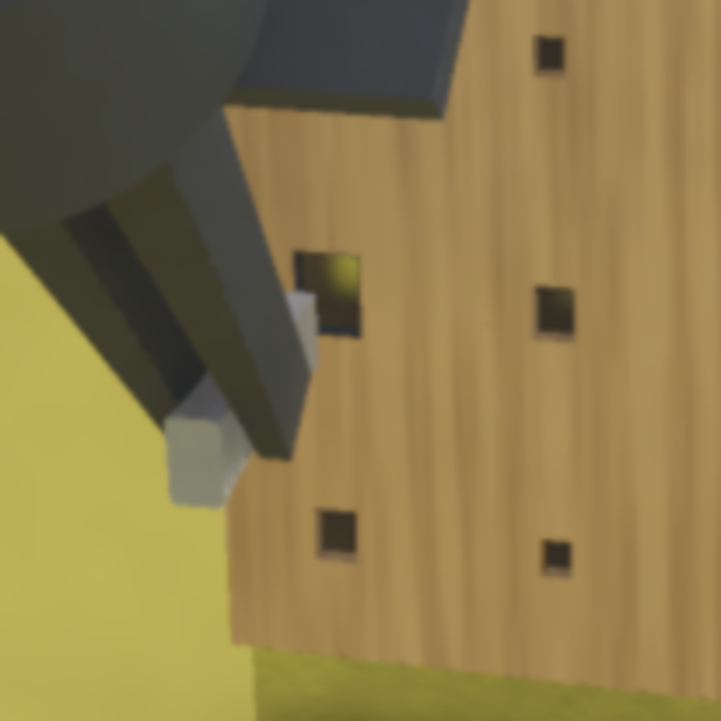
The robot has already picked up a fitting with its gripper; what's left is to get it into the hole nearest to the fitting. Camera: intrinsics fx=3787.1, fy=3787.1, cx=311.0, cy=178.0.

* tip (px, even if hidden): [289, 325]
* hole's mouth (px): [327, 294]
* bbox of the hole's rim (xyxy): [295, 252, 359, 336]
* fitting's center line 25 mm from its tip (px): [246, 388]
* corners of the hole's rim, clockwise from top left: [295, 252], [356, 258], [359, 336], [298, 330]
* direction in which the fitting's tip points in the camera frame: [0.28, -0.38, 0.88]
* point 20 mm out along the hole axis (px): [291, 337]
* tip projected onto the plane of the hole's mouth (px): [317, 293]

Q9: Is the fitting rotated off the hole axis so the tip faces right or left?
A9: left

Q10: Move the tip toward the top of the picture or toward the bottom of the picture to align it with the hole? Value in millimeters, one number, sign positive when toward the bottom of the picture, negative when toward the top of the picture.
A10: 0.0

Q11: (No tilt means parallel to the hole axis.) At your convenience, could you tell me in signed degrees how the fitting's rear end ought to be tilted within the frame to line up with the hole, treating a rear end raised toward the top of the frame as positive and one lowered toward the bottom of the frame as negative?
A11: +3°

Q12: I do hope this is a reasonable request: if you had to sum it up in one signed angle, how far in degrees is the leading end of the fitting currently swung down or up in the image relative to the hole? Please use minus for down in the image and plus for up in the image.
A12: +3°
